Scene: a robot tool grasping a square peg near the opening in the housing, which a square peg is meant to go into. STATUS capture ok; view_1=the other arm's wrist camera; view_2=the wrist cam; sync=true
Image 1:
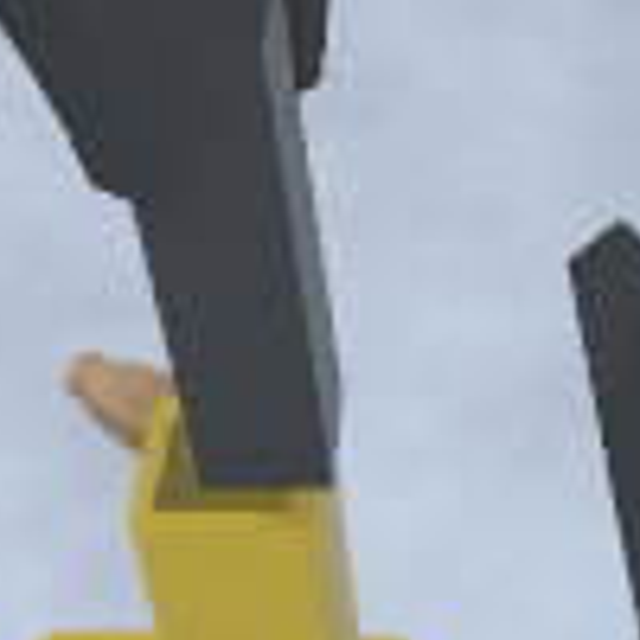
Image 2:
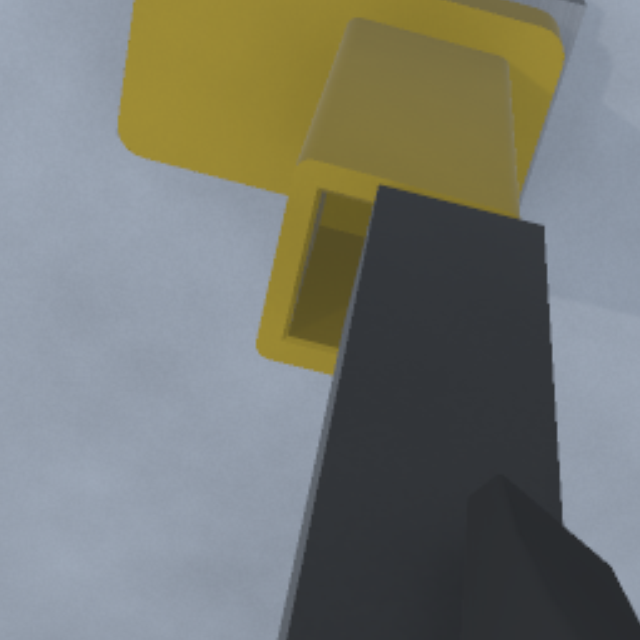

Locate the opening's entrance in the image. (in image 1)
[230, 460]

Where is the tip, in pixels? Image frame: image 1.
[273, 440]

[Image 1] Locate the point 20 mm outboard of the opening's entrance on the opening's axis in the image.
[212, 371]

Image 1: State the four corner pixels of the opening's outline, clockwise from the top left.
[175, 414], [303, 413], [288, 510], [154, 509]

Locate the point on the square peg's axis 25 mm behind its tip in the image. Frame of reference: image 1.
[252, 332]

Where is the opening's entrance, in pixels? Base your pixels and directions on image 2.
[383, 288]

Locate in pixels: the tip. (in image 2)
[440, 277]

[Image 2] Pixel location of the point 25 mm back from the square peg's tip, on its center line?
[431, 382]

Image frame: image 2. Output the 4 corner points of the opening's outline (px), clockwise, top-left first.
[321, 193], [485, 236], [440, 376], [287, 337]

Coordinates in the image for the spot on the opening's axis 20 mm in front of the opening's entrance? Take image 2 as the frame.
[372, 362]

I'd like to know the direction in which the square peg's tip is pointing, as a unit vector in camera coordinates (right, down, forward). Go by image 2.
[0.08, -0.57, 0.82]

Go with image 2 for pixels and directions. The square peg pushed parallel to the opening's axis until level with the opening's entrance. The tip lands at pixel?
[440, 275]

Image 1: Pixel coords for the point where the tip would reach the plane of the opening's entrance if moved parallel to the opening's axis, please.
[273, 443]

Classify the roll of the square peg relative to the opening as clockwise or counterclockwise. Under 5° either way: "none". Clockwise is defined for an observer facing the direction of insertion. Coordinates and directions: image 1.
none

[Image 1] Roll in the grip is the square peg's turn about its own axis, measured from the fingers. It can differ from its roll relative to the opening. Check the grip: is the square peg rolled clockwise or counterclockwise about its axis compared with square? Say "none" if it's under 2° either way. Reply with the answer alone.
counterclockwise

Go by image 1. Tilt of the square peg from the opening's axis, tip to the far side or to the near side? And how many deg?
3° to the far side

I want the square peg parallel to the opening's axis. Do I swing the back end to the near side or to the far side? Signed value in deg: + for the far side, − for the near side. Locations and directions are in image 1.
+3

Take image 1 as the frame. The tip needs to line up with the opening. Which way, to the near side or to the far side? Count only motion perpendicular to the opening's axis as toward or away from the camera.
near side

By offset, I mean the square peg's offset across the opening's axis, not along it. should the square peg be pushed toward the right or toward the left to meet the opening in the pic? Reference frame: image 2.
toward the left

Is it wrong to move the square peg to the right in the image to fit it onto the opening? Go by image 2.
Yes
